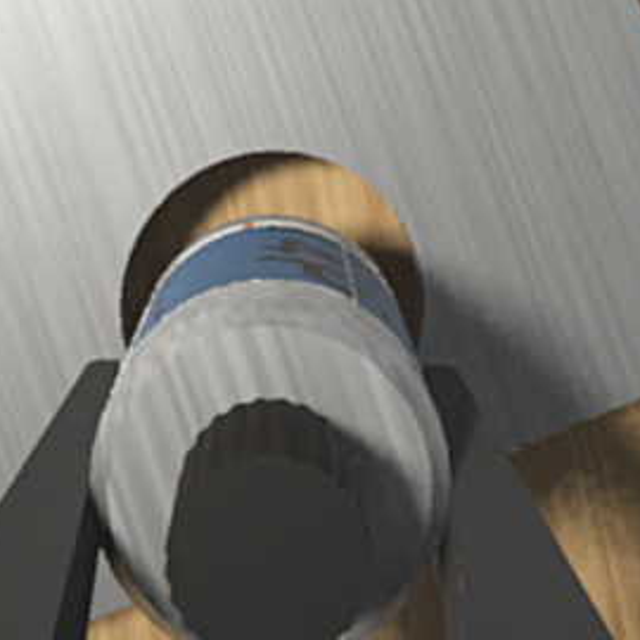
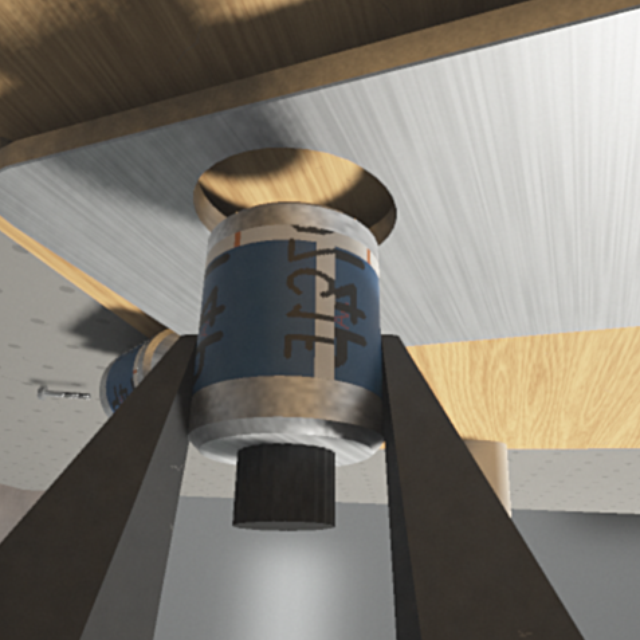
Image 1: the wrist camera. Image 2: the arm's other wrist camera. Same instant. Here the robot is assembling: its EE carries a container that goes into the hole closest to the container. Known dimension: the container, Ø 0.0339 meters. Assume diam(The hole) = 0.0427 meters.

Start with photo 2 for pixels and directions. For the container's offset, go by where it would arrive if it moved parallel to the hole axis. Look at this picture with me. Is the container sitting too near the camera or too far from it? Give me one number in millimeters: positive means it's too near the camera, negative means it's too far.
+2.2 mm
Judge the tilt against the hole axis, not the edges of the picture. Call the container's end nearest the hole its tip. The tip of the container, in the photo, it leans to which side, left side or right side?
left
